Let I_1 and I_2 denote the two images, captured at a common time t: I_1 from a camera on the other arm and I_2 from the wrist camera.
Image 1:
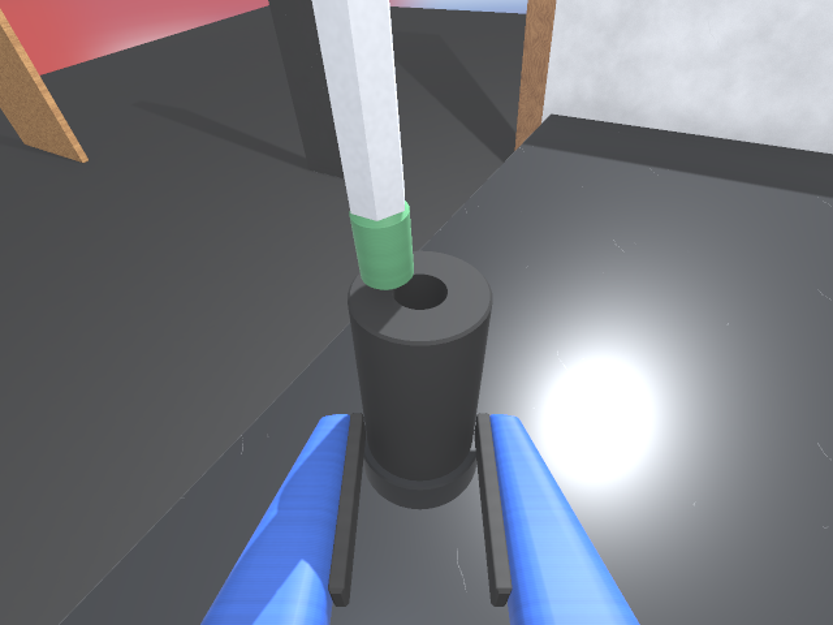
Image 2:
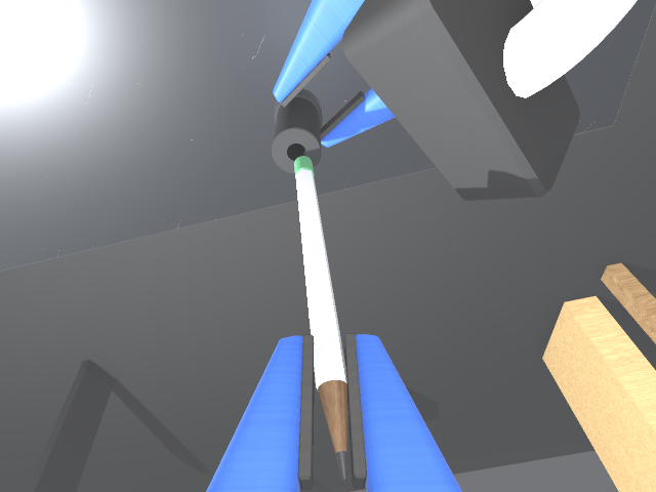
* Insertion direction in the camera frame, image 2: [-0.05, -0.67, 0.74]
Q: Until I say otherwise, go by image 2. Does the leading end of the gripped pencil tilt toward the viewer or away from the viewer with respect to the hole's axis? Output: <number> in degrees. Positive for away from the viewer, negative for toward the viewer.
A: 0
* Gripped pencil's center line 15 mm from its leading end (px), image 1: [375, 177]
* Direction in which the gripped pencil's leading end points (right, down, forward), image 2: [-0.12, -0.66, 0.74]
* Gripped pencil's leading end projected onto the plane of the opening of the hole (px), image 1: [388, 287]
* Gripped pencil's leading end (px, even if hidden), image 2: [303, 162]
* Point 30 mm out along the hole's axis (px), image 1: [420, 47]
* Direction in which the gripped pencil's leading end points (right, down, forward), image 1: [0.05, 0.68, 0.73]
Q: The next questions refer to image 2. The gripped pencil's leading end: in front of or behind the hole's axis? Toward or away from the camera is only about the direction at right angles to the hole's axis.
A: Behind
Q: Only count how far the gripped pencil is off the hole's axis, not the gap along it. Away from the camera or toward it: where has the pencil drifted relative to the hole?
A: Away from it
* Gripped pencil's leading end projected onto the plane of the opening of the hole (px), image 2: [303, 160]
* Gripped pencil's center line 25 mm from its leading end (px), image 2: [307, 195]
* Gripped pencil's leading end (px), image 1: [388, 277]
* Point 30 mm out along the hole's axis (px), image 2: [294, 192]
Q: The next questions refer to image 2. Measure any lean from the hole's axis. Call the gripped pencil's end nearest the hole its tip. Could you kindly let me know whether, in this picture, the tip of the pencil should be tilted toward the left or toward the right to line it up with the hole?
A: The tip should be tilted toward the right.
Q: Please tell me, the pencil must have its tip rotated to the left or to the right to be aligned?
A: To the right.
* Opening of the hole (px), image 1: [420, 291]
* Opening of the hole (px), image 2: [296, 152]
